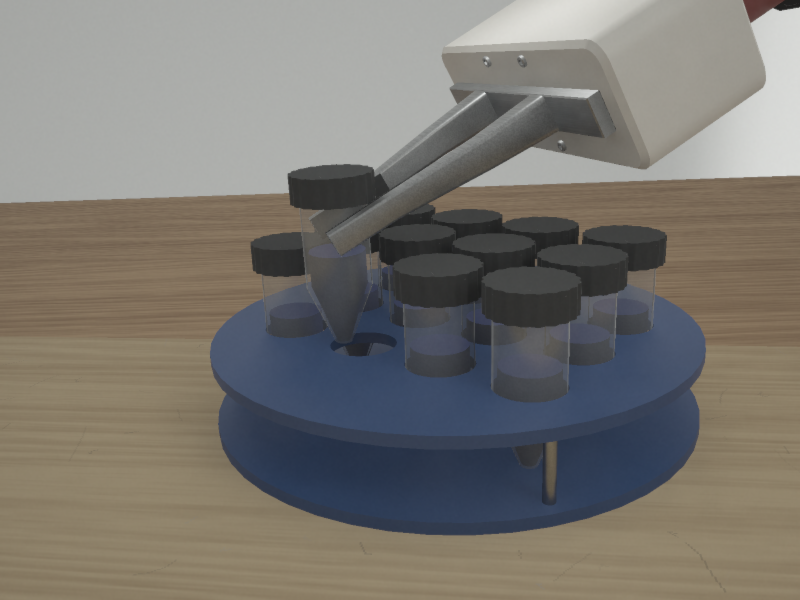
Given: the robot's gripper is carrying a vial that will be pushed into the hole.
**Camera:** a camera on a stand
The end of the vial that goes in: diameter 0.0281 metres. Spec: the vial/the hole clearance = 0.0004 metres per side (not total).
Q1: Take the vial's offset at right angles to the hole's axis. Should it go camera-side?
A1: Yes.
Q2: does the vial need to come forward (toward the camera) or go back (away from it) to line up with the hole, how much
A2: forward, 3 mm
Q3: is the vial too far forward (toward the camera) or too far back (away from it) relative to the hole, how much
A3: too far back, 3 mm
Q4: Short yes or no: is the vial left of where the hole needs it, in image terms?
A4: Yes
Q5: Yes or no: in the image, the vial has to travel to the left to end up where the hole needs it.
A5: No
